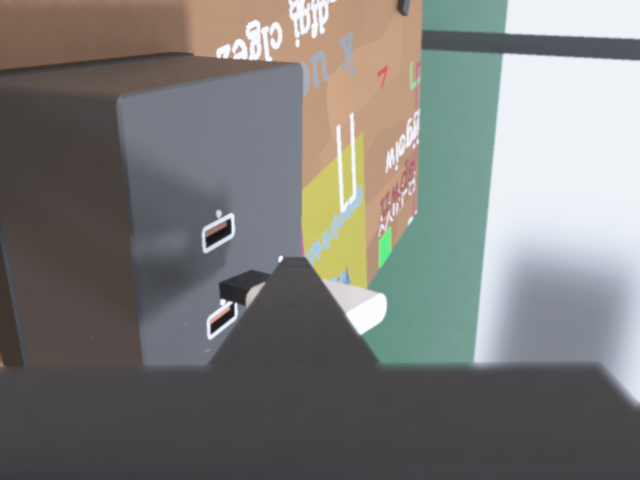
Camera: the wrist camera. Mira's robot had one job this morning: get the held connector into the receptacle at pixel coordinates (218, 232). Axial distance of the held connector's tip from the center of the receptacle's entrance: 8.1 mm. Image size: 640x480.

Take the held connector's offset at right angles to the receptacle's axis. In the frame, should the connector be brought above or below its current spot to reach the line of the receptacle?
Above

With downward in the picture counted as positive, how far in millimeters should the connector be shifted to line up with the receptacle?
-12.0 mm

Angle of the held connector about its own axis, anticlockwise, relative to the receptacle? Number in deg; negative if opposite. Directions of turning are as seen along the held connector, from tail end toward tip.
-3

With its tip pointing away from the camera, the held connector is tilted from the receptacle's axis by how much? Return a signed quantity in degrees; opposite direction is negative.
+13

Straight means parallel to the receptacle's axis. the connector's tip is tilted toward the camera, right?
no

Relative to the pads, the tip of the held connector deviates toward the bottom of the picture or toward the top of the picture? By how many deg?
Down, 3°

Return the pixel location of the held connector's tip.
[235, 283]

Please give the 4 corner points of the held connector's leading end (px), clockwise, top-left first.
[217, 282], [251, 269], [252, 285], [219, 299]

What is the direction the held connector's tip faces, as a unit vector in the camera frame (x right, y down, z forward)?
[-0.79, -0.14, 0.59]

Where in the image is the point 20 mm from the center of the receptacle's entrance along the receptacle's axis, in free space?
[286, 246]

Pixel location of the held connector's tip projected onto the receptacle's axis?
[245, 238]

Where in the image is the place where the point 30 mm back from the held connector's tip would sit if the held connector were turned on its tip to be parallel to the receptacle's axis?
[343, 309]

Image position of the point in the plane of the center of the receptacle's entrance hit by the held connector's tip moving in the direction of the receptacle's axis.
[209, 277]
